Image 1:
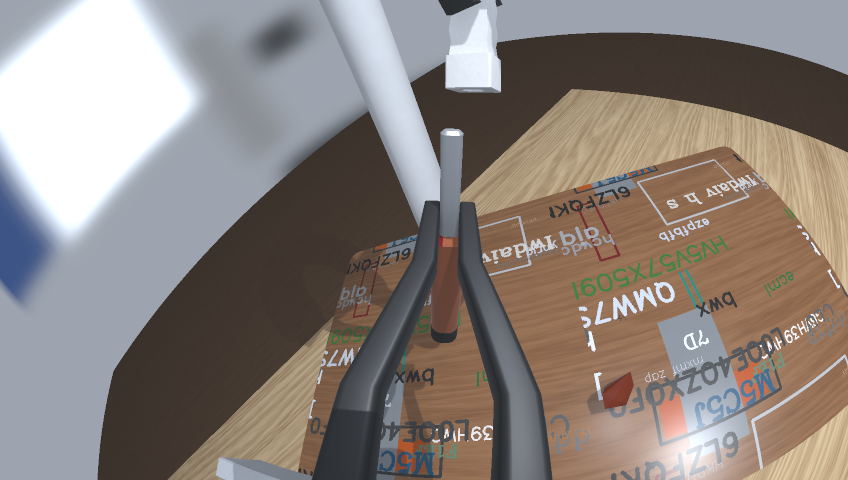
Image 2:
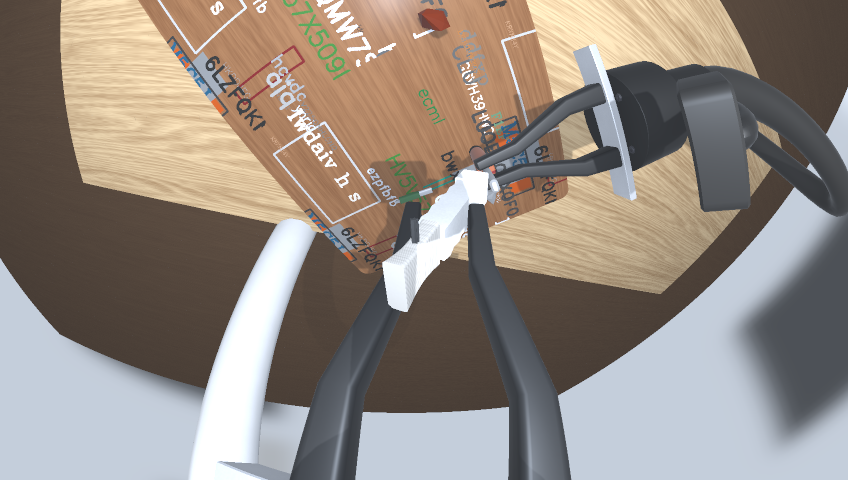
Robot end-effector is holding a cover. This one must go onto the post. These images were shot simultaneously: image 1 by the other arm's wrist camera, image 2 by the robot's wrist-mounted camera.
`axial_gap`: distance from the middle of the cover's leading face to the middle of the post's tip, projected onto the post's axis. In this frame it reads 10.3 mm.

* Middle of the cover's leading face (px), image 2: (475, 185)
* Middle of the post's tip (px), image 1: (451, 129)
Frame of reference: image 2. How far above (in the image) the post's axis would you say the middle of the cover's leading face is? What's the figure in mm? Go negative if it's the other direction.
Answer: 2
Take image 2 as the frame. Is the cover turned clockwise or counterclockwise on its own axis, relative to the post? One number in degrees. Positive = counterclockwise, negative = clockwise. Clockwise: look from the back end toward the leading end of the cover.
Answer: -24
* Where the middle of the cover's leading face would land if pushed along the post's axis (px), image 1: (472, 120)
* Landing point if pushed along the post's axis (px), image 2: (473, 180)
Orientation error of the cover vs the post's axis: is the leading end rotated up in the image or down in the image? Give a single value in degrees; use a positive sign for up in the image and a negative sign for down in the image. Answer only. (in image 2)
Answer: 9
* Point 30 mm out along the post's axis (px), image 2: (505, 205)
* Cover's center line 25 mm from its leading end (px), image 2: (456, 209)
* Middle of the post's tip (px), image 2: (495, 186)
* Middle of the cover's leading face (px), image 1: (473, 90)
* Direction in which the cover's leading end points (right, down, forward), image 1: [-0.01, 0.93, 0.36]
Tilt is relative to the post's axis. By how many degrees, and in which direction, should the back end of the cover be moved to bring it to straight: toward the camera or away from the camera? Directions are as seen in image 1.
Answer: 21°, toward the camera
